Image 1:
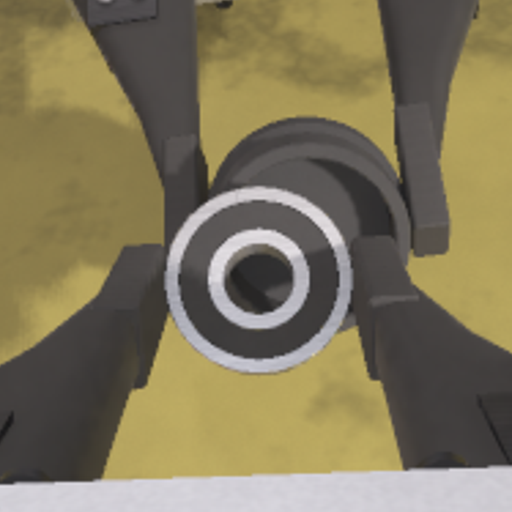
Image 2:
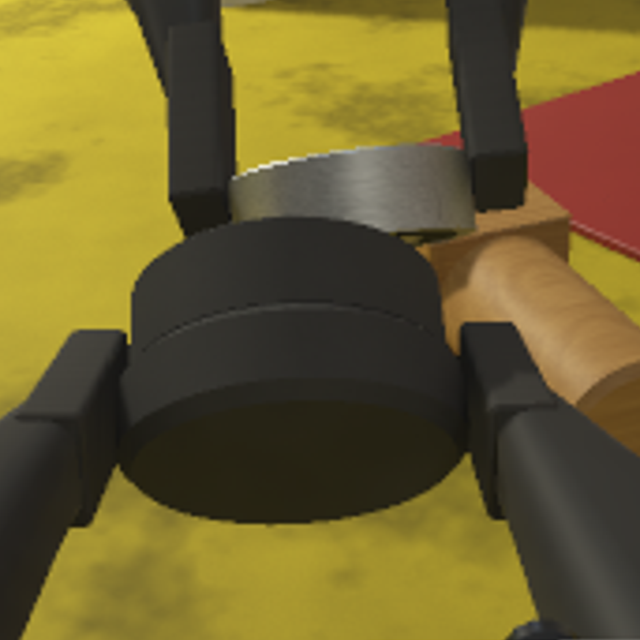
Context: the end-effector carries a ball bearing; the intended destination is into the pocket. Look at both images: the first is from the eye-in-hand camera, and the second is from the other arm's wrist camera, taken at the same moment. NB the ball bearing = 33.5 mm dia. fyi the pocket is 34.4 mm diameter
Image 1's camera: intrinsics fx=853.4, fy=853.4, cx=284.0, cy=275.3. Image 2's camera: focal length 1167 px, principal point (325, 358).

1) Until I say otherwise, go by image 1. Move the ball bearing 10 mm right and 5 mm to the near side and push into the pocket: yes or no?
No. Swing the ball bearing's back end 27.9 degrees to the far side, pivoting on its leading end. Then make that move, and slide it straight in.
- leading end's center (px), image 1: (260, 286)
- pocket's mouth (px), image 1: (309, 244)
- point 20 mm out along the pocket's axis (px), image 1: (313, 279)
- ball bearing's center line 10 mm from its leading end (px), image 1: (259, 279)
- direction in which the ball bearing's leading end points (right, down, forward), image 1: [0.00, 0.14, 0.99]
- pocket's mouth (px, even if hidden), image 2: (286, 301)
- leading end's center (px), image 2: (356, 246)
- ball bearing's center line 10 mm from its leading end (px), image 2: (347, 175)
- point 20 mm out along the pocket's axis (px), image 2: (279, 178)
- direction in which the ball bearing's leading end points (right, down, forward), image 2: [0.12, 0.99, 0.01]
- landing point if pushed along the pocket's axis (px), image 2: (362, 310)
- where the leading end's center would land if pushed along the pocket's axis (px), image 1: (261, 268)
